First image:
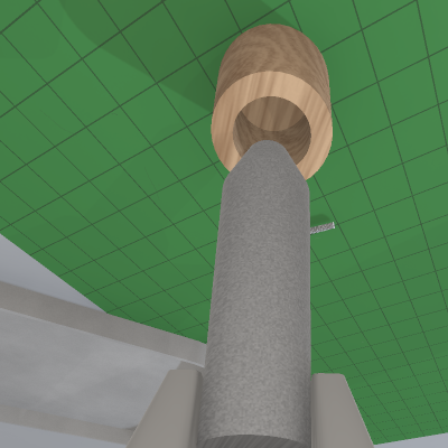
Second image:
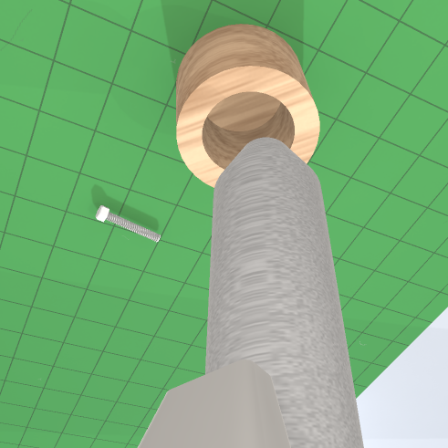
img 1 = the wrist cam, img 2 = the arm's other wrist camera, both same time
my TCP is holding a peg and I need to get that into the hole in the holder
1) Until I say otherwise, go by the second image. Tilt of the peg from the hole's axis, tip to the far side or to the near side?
near side
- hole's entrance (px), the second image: (248, 135)
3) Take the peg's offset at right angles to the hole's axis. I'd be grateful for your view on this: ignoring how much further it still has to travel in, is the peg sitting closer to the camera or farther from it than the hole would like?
closer
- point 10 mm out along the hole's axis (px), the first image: (271, 157)
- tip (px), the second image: (265, 159)
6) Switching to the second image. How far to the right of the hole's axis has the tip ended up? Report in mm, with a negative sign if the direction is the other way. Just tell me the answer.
2.9
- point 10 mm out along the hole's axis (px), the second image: (252, 155)
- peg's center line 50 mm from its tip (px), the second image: (274, 324)
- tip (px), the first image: (267, 159)
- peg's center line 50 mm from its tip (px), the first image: (260, 307)
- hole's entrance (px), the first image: (271, 137)
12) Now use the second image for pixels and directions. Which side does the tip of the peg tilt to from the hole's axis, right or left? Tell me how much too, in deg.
right, 5 degrees
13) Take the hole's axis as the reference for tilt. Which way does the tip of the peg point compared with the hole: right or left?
Right
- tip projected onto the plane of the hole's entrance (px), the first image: (269, 125)
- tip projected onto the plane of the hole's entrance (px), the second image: (258, 125)
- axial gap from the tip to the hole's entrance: 16.1 mm
